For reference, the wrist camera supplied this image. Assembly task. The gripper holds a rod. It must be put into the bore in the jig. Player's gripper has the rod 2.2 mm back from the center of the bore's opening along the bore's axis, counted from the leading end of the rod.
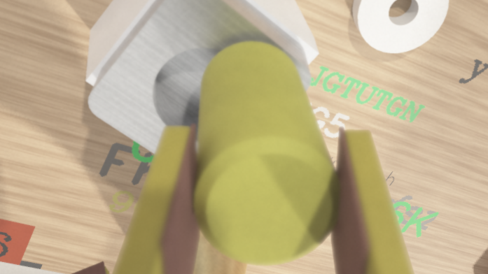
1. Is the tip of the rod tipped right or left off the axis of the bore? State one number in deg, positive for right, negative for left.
-1

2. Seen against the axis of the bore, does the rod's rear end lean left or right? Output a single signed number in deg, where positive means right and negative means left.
1

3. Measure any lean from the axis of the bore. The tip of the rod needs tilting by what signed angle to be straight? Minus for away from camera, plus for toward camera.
+6°

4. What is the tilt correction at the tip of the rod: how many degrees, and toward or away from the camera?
6° toward the camera

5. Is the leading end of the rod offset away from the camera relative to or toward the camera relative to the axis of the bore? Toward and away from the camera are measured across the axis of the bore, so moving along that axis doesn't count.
toward

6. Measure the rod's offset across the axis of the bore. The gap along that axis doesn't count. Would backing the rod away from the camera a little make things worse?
No
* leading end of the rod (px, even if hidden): (250, 87)
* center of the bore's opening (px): (205, 96)
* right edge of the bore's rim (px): (257, 97)
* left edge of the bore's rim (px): (152, 95)
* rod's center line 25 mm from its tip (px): (257, 127)
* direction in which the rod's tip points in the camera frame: [-0.09, -0.41, 0.91]
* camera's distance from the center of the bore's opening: 16.1 cm
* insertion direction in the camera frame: [-0.06, -0.50, 0.86]
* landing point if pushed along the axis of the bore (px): (250, 83)
